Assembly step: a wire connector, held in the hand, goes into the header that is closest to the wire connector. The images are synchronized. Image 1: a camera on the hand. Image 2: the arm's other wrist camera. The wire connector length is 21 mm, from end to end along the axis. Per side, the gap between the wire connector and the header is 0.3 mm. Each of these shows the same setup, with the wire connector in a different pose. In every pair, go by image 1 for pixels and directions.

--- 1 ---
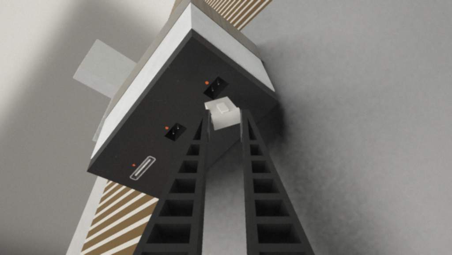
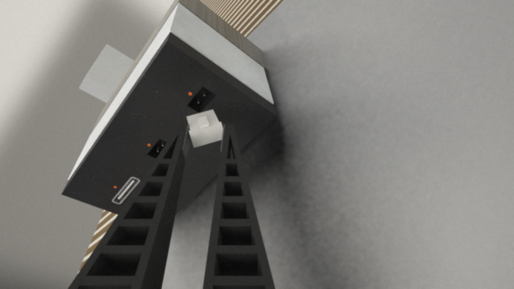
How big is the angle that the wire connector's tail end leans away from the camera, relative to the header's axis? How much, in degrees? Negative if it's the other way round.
-10
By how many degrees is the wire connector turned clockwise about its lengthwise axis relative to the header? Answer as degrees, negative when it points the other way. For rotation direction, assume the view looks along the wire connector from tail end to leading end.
42
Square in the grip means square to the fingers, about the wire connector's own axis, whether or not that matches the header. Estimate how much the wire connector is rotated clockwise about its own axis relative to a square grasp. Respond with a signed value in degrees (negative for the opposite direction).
-10
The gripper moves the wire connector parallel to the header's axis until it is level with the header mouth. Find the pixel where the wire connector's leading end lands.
(215, 96)

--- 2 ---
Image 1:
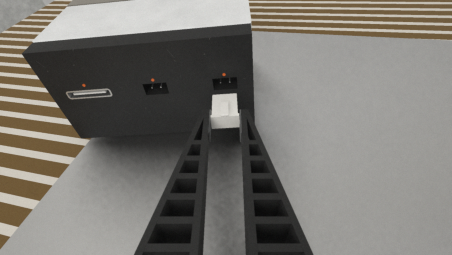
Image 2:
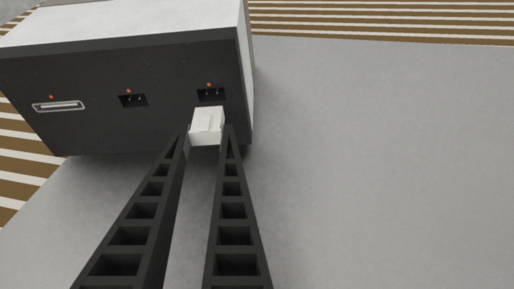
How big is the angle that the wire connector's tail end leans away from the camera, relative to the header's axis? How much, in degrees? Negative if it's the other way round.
-2
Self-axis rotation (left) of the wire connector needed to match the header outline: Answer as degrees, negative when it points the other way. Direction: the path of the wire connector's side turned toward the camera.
1
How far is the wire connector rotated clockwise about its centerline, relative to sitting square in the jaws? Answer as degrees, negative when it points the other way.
-4
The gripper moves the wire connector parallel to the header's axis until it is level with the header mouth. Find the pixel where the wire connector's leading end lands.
(225, 88)

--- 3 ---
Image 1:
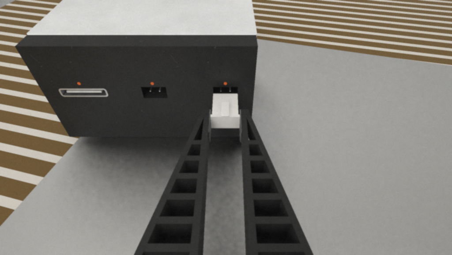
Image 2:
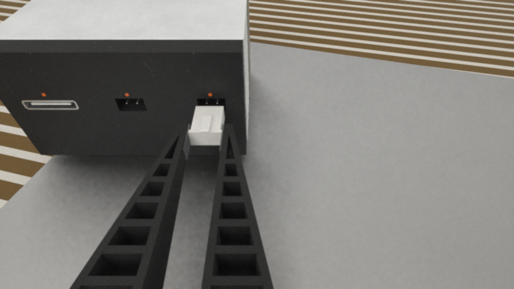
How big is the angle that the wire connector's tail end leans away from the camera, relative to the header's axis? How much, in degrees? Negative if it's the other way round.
0
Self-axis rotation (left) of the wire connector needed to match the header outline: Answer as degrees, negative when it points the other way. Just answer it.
0
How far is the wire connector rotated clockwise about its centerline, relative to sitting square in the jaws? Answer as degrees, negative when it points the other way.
0
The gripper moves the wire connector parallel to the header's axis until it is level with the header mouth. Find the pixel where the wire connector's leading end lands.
(225, 92)

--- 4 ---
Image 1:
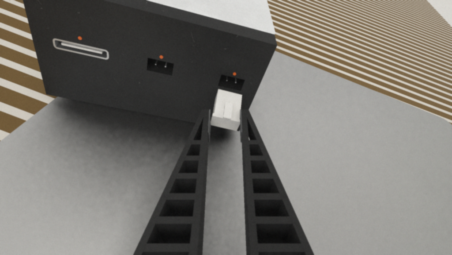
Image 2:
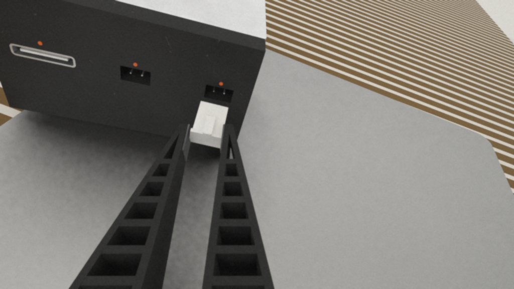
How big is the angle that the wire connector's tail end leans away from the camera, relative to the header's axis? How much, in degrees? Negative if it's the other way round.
8
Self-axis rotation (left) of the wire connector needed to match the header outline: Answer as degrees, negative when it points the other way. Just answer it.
-1
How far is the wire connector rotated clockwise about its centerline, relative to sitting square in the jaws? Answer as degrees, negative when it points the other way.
14
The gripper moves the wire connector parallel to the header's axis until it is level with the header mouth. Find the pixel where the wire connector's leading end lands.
(228, 84)

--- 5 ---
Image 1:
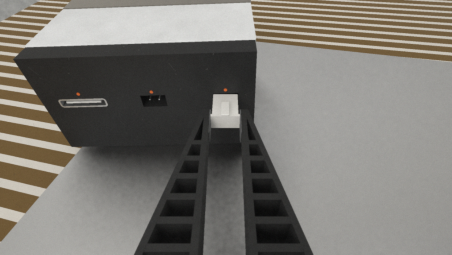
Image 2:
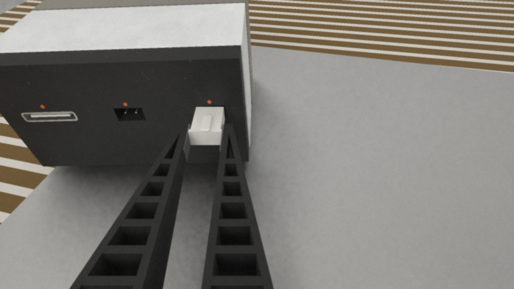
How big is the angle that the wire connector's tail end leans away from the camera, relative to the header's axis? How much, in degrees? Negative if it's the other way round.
-3
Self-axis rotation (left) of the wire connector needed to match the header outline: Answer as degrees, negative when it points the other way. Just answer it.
2
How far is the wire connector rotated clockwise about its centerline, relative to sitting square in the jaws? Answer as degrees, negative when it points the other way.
0
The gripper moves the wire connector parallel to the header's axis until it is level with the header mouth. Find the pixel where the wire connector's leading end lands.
(225, 99)
